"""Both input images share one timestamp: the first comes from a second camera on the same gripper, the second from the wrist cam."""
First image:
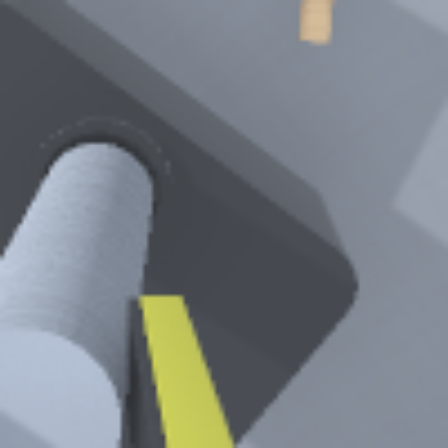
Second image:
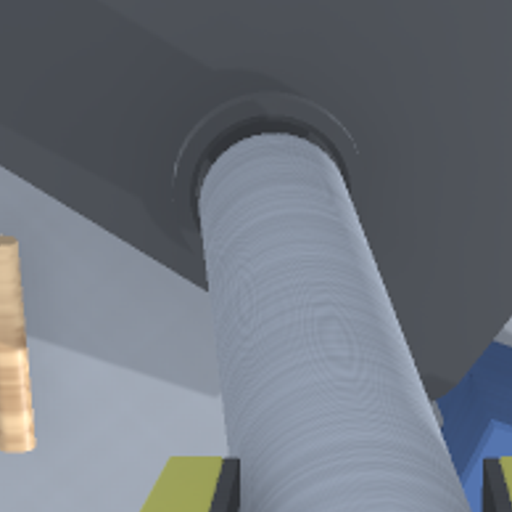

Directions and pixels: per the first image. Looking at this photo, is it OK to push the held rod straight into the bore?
Yes. It's lined up and straight, so guide it straight in.
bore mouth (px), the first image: (100, 191)
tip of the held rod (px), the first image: (98, 197)
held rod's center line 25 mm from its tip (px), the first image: (88, 226)
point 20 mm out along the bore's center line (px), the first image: (92, 213)
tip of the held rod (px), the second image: (273, 207)
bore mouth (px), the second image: (271, 196)
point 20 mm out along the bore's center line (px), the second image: (281, 236)
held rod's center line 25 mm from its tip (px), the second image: (287, 262)
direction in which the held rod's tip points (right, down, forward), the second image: [-0.14, -0.53, 0.84]
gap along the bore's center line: 5.7 mm
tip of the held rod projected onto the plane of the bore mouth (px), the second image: (271, 196)
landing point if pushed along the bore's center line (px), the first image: (100, 191)
